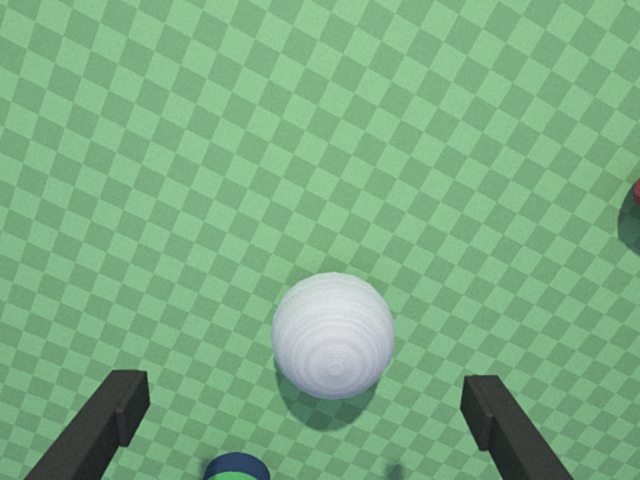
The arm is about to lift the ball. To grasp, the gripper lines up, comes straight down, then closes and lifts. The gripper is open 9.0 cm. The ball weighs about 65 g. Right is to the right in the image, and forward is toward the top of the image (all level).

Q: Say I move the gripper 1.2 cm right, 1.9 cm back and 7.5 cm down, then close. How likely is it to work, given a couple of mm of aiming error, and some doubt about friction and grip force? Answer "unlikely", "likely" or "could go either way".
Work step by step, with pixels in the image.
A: Open fingertips: (236, 321) and (431, 325)
Their height above the table: 3.6 cm
Way in: clear.
The fingers overlap it by 2.3 cm from their tips.
Width at the pads: 5.5 cm
Once gripped, the pads press on it about 15° from head-on.
Weight: about 65 g
Center of mass: (332, 333), 0.9 cm horizontally from the middle of where it's gripped
The pads can hold that.
Answer: likely

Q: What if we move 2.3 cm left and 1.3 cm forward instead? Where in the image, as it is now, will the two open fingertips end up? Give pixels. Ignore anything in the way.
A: (60, 349) and (384, 354)

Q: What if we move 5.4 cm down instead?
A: (195, 304) and (419, 308)

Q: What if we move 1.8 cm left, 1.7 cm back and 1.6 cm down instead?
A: (117, 401) and (388, 405)
